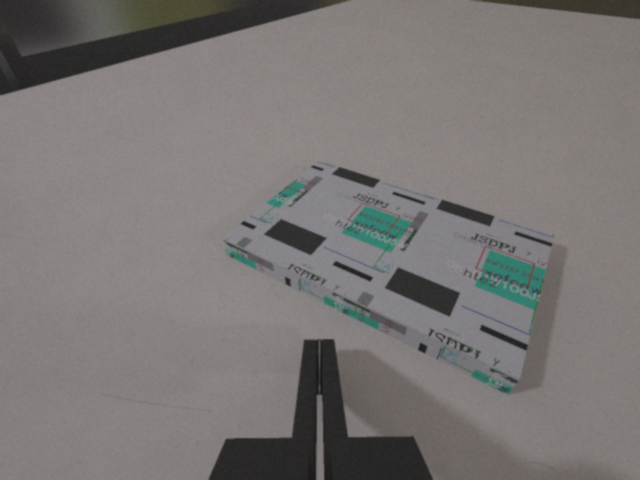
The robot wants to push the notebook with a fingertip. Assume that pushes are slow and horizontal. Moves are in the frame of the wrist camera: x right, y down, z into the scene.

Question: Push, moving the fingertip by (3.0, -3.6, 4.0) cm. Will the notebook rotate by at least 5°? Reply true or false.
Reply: false

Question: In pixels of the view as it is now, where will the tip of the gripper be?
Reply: (380, 256)

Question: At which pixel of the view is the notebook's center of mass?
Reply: (387, 245)

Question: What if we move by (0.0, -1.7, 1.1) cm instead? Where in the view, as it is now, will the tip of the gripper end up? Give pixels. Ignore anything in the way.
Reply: (319, 306)

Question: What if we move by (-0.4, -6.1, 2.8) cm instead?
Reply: (309, 202)
